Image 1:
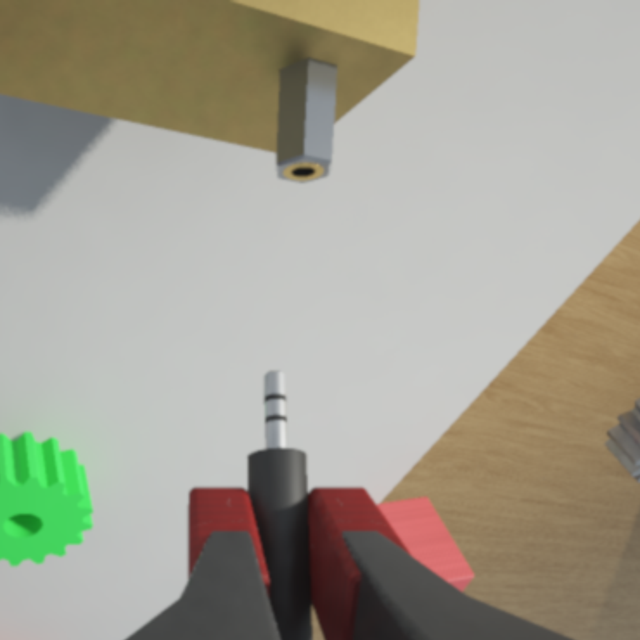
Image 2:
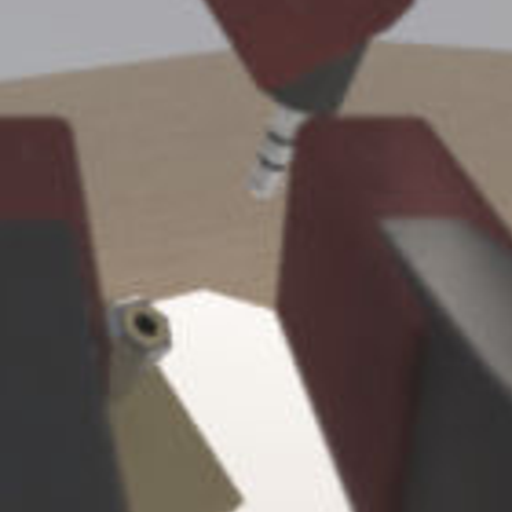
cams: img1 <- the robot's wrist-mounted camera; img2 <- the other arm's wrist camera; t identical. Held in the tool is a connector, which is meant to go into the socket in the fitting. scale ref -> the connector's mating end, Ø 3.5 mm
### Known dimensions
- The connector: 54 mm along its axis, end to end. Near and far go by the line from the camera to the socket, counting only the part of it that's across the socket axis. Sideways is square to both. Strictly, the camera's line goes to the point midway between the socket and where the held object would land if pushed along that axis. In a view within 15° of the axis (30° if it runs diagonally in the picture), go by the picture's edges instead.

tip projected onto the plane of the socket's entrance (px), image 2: [127, 331]
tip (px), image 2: [260, 190]
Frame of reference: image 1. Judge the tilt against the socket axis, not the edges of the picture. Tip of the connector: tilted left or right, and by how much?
Left by 4°
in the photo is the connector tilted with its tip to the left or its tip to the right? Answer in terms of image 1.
left
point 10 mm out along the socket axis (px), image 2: [184, 283]
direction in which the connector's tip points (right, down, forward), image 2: [-0.20, 0.76, 0.61]
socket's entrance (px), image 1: [303, 171]
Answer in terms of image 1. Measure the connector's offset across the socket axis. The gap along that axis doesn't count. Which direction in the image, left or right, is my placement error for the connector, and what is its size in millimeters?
Left, 3.1 mm
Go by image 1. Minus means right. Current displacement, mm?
3.1 mm
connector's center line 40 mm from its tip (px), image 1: [280, 622]
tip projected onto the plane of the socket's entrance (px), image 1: [283, 168]
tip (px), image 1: [274, 372]
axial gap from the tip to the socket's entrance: 31.2 mm
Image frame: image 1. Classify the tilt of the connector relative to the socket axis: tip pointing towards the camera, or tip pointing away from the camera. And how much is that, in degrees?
away, 17°
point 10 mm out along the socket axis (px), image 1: [300, 238]
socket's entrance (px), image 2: [145, 324]
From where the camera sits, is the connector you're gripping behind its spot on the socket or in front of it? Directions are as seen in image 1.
In front
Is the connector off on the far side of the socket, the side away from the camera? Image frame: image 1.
No
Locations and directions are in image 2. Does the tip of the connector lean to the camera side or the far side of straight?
It leans to the camera side, by 2°.
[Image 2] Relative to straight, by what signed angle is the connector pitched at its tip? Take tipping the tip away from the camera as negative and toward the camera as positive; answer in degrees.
+2°
